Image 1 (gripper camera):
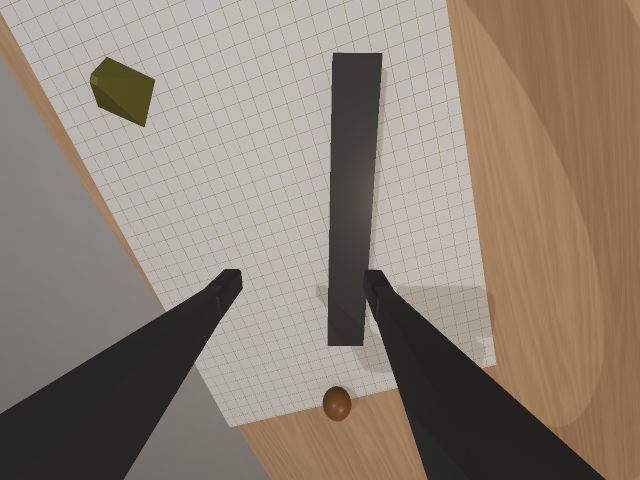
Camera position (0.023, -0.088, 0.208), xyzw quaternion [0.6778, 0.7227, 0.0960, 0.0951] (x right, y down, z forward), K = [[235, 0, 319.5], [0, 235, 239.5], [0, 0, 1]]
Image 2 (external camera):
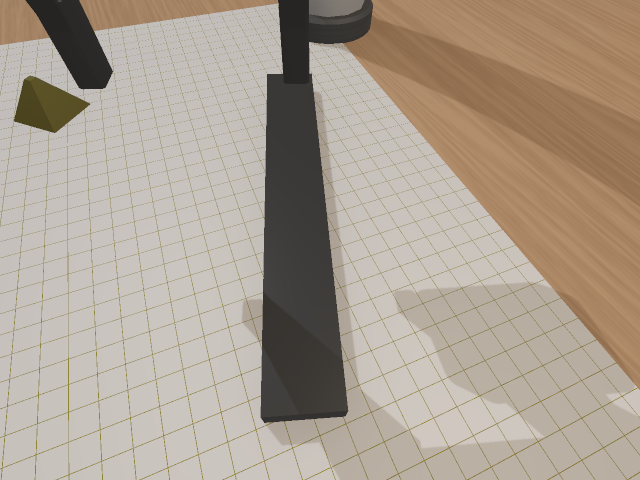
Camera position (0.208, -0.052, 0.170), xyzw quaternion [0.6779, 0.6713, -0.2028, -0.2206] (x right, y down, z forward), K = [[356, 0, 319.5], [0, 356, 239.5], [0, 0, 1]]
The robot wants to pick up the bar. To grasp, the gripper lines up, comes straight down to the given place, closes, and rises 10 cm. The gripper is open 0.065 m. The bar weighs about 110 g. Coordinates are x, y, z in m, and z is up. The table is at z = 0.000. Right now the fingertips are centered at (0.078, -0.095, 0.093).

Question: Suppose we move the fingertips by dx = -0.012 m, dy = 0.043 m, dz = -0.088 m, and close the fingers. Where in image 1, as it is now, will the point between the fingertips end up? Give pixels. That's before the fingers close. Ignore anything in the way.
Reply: (359, 227)

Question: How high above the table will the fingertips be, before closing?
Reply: 0.005 m

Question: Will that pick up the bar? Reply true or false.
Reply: true
